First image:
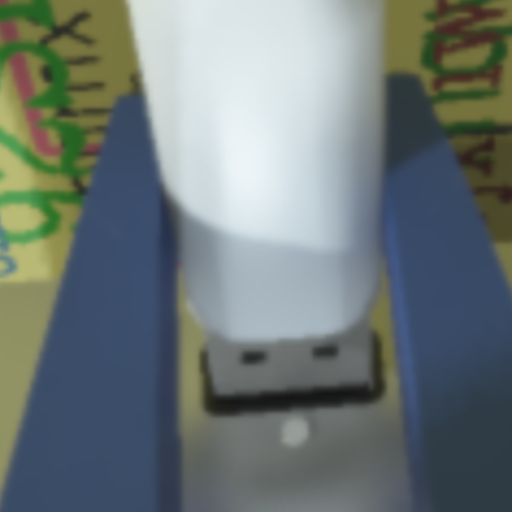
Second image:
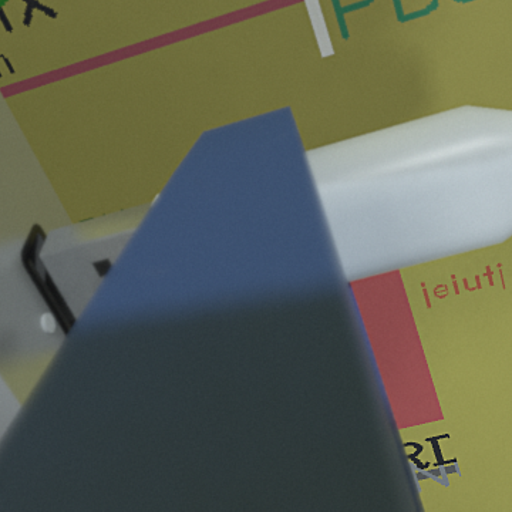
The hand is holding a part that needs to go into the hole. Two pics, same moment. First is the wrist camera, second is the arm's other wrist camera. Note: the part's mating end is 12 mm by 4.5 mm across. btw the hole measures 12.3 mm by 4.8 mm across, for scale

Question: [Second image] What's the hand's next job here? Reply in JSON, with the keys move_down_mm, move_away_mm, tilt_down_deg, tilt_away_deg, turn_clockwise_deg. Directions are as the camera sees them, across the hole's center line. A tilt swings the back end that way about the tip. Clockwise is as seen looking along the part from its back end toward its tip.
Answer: {"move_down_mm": 0.0, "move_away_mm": 0.0, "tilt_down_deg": 0, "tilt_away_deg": 0, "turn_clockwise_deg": 0}
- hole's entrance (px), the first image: (292, 370)
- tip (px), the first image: (291, 363)
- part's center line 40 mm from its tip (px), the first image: (260, 28)
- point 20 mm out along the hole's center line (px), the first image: (279, 231)
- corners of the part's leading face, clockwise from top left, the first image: (213, 343), (365, 331), (371, 383), (215, 396)
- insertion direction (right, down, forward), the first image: [0.02, 0.66, 0.75]
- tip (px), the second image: (68, 287)
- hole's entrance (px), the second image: (58, 290)
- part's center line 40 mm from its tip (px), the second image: (447, 184)
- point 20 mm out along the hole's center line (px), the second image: (239, 241)
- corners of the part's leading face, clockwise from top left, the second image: (47, 230), (96, 315), (88, 343), (36, 256)
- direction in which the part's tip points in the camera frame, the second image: [-0.95, 0.27, 0.16]
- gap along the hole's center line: 1.1 mm
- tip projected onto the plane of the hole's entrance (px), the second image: (58, 290)
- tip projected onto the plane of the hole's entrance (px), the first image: (292, 370)
